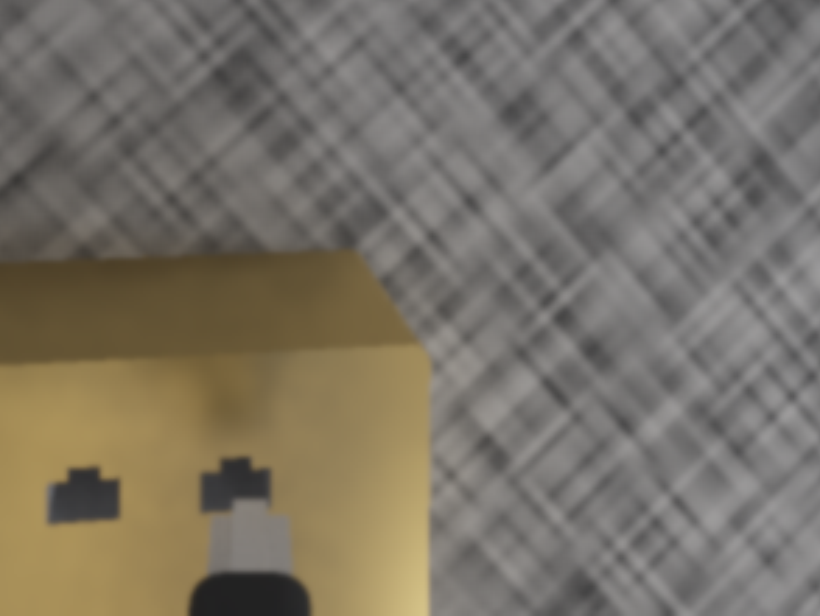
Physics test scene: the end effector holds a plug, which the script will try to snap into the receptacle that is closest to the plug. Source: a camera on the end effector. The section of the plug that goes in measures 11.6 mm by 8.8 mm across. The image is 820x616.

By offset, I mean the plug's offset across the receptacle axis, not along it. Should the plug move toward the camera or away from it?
away

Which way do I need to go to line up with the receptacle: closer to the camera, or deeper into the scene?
Deeper into the scene.

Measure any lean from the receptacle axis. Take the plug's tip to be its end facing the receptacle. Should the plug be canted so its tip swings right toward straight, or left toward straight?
Left

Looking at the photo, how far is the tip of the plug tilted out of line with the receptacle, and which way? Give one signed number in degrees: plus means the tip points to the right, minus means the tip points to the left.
6.5°

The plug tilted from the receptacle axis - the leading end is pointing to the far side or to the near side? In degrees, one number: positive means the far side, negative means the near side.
1.6

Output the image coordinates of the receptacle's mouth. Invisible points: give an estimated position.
[236, 490]

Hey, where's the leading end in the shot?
[250, 535]

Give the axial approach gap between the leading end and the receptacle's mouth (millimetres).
16

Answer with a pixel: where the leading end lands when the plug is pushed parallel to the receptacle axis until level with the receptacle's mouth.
[239, 467]
